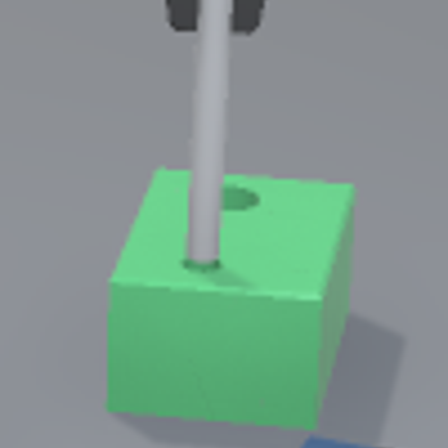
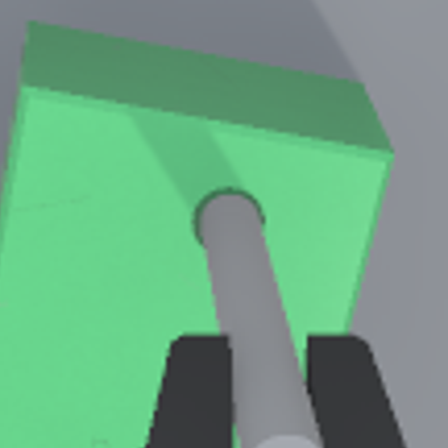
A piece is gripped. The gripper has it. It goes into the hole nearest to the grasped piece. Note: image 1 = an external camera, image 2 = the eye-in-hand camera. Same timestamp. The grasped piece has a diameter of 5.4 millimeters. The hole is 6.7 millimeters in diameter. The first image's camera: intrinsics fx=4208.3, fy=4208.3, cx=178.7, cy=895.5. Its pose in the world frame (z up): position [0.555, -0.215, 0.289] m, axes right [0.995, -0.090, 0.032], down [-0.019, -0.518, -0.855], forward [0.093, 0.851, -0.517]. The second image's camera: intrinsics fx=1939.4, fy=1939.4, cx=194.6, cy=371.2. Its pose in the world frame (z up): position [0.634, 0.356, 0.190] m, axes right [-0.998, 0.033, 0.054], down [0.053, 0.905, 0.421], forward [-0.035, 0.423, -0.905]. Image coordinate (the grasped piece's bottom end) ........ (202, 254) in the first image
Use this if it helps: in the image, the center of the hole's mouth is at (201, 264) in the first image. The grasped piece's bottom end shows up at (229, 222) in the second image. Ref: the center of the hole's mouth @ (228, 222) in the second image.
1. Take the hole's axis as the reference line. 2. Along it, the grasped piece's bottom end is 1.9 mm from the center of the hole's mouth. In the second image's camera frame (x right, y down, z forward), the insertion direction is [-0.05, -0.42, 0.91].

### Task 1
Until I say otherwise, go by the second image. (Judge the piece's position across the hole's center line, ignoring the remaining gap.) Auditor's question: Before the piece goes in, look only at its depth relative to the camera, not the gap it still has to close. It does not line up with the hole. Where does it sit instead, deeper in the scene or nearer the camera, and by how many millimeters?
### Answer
Nearer the camera, 1 mm
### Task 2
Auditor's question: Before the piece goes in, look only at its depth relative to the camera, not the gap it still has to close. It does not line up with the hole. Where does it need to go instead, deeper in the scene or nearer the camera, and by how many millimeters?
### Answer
Deeper in the scene, 1 mm
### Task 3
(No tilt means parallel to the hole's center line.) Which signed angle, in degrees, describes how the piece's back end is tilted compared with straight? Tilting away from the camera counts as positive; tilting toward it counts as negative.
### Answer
-4°
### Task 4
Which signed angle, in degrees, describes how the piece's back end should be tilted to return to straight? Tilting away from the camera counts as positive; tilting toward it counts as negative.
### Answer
+4°
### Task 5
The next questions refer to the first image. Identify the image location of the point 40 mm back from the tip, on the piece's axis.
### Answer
(214, 23)
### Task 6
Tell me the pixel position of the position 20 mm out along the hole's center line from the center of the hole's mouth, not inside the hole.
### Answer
(206, 147)
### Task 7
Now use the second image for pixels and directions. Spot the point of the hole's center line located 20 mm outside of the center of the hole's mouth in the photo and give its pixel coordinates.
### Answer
(245, 307)
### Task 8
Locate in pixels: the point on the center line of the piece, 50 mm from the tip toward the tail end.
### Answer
(278, 435)
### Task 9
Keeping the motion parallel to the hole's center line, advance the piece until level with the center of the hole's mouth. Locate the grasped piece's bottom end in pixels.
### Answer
(228, 215)
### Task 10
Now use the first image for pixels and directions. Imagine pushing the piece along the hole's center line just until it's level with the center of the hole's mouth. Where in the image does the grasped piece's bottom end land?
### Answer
(202, 265)
